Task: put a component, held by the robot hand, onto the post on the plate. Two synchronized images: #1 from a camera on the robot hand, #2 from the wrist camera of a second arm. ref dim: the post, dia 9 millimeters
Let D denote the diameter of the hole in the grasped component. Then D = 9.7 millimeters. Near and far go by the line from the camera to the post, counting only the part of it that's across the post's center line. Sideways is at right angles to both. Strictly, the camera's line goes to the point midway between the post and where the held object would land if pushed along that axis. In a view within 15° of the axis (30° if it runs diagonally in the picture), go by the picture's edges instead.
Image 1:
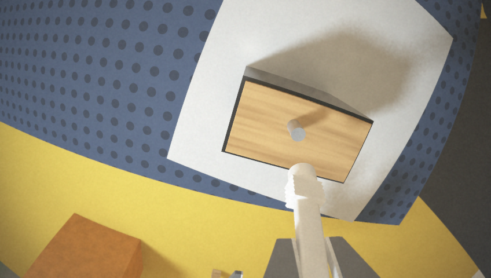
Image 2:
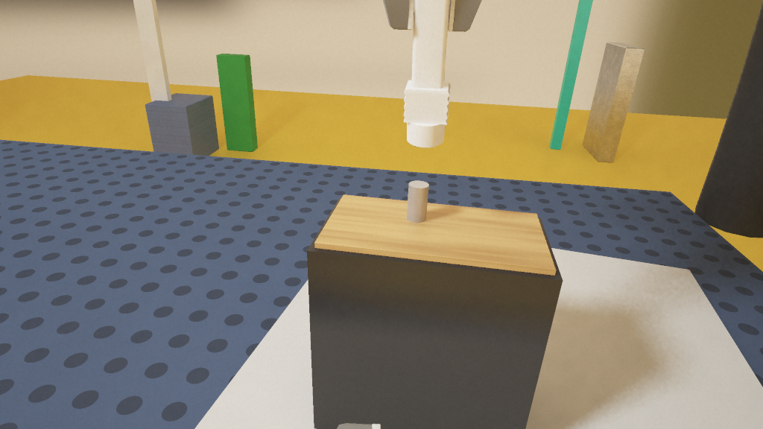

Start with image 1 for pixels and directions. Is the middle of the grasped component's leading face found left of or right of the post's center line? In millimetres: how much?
left, 7.4 mm

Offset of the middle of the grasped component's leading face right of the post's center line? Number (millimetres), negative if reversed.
-7.4

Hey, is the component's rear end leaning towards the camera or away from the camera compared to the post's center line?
away

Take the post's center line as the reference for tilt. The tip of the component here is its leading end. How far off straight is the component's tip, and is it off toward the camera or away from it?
7°, toward the camera

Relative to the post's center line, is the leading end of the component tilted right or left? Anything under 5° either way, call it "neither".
right

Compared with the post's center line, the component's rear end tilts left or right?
left

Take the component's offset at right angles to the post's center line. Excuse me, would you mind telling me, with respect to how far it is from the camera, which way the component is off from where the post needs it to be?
Too far from the camera

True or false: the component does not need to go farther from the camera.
True
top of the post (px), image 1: (298, 134)
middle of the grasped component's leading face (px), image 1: (301, 173)
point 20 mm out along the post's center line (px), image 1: (305, 148)
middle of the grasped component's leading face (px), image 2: (425, 139)
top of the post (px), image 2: (418, 184)
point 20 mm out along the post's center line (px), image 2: (422, 140)
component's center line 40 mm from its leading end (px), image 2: (430, 34)
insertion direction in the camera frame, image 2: [-0.04, 0.90, 0.44]
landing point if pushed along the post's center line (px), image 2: (420, 195)
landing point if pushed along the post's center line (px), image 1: (293, 153)

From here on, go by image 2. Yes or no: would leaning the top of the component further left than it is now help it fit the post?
no

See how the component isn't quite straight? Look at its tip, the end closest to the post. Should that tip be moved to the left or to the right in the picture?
Left
